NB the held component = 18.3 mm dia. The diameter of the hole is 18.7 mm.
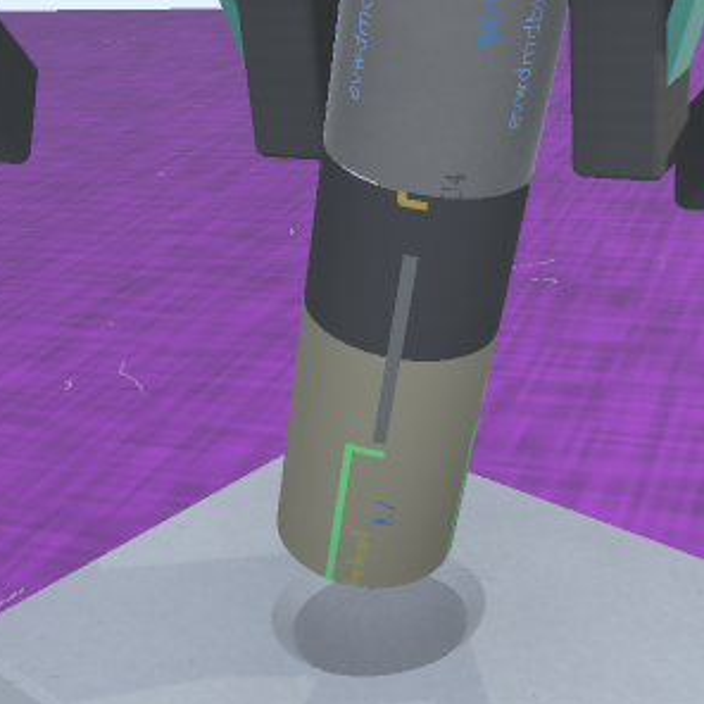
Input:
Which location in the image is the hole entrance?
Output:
[378, 606]
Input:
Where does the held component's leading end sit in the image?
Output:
[364, 529]
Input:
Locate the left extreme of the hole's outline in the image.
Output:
[290, 616]
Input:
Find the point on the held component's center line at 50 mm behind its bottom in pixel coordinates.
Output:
[442, 69]
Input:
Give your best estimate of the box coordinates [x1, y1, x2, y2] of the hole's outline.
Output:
[290, 555, 466, 663]
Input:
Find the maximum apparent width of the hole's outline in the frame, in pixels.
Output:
177 px
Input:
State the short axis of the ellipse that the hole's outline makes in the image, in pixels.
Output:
105 px
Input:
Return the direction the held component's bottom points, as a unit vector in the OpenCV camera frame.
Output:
[-0.16, 0.84, 0.51]
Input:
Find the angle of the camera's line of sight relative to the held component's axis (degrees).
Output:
50°
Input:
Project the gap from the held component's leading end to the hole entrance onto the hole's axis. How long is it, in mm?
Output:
9.0 mm
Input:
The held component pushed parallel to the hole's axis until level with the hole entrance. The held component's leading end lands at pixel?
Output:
[372, 600]
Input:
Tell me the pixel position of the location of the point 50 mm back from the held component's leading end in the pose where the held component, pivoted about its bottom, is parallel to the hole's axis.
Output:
[314, 43]
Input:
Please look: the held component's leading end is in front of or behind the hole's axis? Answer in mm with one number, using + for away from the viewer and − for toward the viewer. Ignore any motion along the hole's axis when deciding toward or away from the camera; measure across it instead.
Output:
+1.1
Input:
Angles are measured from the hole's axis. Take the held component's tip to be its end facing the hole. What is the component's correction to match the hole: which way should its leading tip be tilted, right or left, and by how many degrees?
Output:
Right, 12 degrees
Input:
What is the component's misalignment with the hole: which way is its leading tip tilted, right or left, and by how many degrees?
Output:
Left, 12 degrees
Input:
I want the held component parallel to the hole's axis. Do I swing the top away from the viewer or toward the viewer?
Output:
away
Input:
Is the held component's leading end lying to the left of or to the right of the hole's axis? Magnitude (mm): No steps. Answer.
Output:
left, 0.6 mm
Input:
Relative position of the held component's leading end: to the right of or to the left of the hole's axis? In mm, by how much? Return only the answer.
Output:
left, 0.6 mm
